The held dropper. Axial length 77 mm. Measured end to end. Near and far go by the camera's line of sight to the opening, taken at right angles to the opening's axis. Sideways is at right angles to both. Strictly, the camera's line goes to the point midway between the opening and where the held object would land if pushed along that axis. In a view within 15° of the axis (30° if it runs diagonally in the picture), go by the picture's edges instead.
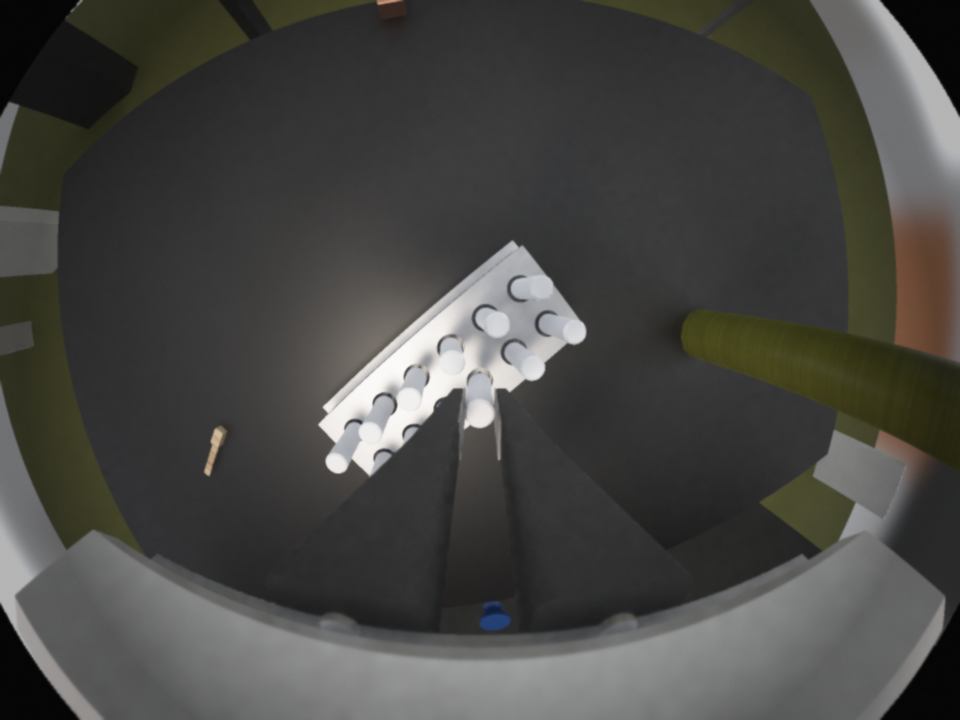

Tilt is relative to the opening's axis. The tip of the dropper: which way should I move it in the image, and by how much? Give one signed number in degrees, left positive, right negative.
6°
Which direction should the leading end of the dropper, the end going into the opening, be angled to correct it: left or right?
left
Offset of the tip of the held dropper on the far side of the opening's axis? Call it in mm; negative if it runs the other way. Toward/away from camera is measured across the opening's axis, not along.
-5.8
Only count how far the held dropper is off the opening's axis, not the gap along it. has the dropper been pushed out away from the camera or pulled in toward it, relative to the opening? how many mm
pulled in toward the camera, 5.8 mm
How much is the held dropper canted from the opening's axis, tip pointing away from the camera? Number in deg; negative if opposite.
2
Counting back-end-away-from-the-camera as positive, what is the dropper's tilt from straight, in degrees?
-2 degrees
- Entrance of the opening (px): (479, 380)
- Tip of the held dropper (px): (479, 372)
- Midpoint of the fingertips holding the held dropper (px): (479, 402)
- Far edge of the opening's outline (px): (484, 392)
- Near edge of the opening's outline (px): (474, 368)
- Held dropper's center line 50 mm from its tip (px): (479, 395)
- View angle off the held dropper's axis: 13°
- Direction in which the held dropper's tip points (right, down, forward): [0.00, -0.20, 0.98]
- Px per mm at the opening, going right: 1.5
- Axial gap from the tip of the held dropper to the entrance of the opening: 1.8 mm
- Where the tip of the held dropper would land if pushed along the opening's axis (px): (479, 371)
